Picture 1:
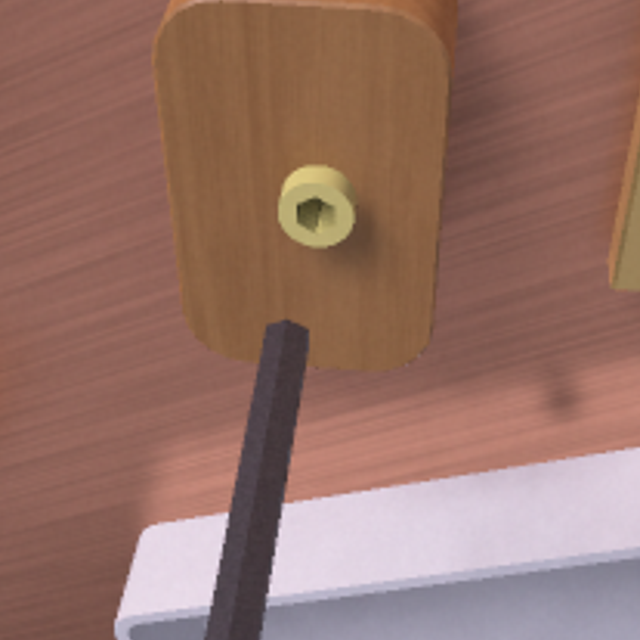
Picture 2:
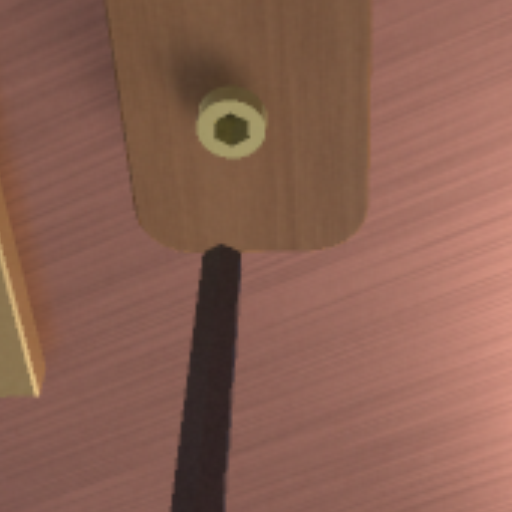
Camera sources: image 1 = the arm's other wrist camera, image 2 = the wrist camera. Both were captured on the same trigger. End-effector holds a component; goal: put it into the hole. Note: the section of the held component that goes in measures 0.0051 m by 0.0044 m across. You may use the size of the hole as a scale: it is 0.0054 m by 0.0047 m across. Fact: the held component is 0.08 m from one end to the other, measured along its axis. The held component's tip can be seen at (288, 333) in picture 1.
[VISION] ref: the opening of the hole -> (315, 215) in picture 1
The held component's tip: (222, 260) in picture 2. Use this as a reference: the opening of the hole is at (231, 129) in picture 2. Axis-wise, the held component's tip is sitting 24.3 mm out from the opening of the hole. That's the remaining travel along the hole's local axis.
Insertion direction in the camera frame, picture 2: [-0.07, -0.63, 0.78]
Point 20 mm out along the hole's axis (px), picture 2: (224, 221)
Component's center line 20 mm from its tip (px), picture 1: (259, 494)

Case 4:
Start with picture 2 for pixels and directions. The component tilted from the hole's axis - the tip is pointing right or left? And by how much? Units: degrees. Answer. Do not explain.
1° right
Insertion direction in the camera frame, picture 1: [0.08, -0.72, 0.69]
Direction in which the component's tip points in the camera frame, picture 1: [0.10, -0.81, 0.57]
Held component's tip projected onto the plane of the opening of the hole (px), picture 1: (316, 198)

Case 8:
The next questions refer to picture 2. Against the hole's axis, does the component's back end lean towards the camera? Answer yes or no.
Yes
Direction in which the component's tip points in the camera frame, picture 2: [-0.08, -0.50, 0.86]

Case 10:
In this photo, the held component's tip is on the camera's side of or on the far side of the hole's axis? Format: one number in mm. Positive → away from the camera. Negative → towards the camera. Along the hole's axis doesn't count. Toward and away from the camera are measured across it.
2.4
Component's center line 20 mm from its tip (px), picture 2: (212, 360)
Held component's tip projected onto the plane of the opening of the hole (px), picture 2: (231, 144)
